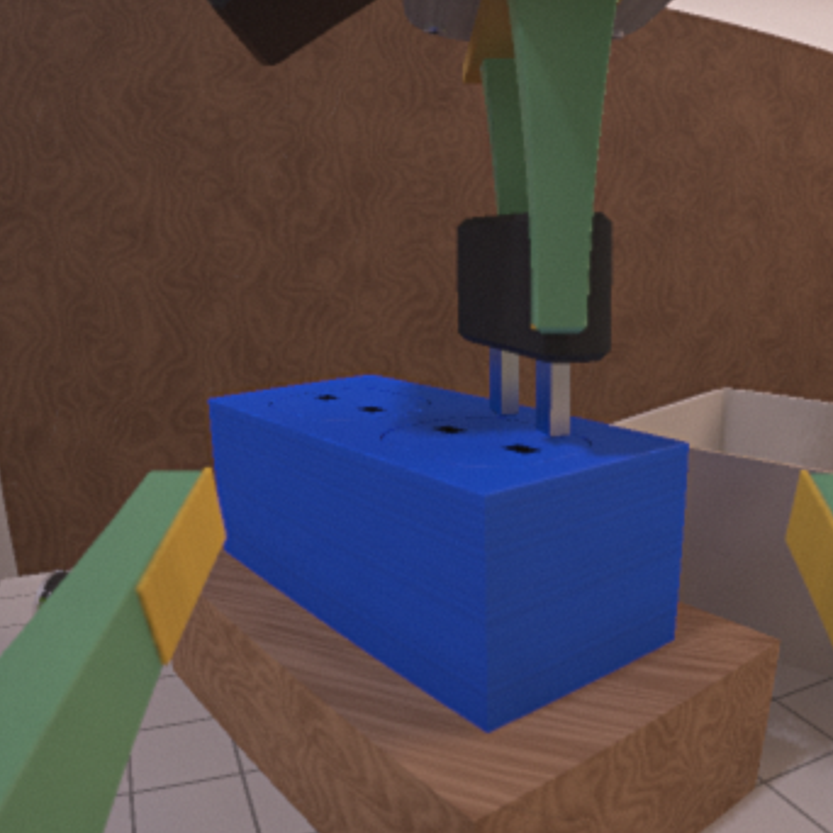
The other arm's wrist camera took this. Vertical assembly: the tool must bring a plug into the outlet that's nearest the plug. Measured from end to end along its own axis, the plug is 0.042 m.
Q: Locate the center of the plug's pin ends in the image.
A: (527, 423)
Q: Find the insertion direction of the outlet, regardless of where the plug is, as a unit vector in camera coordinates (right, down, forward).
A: [0.00, 0.95, 0.31]
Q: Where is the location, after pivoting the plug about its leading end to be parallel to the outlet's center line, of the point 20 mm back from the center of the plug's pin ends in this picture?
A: (527, 325)
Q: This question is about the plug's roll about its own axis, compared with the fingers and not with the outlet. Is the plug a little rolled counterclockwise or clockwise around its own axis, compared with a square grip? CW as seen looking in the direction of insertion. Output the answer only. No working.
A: Counterclockwise
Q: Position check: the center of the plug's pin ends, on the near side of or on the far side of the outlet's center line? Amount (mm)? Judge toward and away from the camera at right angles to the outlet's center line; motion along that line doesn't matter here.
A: 7 mm to the far side
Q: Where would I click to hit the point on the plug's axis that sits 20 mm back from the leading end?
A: (527, 325)
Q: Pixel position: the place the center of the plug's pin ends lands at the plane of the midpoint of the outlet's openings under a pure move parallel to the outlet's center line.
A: (526, 430)
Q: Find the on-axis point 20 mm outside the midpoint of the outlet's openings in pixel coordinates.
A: (482, 336)
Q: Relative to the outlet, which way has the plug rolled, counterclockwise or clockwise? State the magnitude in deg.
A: 17° clockwise
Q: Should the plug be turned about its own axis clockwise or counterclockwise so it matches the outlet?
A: Counterclockwise
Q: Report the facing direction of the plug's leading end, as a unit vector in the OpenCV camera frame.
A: [0.00, 0.95, 0.31]
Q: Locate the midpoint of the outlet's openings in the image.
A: (483, 438)
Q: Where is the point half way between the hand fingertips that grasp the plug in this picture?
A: (536, 317)
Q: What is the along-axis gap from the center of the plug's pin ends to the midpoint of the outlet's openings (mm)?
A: 2
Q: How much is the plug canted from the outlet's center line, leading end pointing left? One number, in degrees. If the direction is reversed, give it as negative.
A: 0
